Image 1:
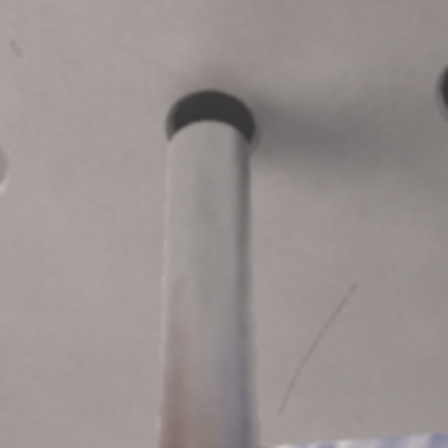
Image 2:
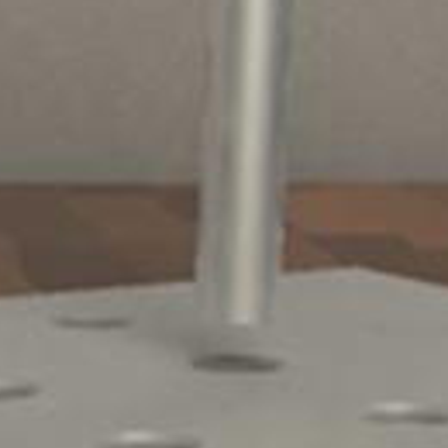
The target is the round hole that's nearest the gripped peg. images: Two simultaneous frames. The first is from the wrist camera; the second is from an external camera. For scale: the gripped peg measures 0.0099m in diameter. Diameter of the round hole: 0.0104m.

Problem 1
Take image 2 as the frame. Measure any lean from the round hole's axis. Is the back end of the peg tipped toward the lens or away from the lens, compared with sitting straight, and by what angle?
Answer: Away from the lens, 8°
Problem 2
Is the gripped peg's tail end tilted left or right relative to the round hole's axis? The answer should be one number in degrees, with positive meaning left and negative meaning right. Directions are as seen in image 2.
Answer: -2
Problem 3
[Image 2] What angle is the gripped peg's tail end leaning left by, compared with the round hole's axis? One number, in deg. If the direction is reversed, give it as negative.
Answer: -2
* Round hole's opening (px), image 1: [213, 130]
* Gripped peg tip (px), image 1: [208, 153]
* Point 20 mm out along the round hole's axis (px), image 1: [193, 232]
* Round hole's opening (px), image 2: [235, 363]
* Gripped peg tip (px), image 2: [235, 322]
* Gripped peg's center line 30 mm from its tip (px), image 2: [247, 69]
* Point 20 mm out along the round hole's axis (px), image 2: [236, 195]
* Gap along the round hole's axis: 0.5 cm
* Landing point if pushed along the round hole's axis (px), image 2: [235, 363]
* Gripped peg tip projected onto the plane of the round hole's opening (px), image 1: [213, 130]
